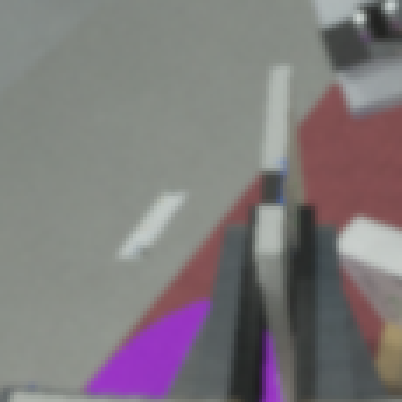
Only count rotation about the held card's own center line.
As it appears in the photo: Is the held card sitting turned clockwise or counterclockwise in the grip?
Counterclockwise
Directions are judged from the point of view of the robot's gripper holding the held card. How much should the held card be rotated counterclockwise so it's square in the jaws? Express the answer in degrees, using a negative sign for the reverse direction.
-5
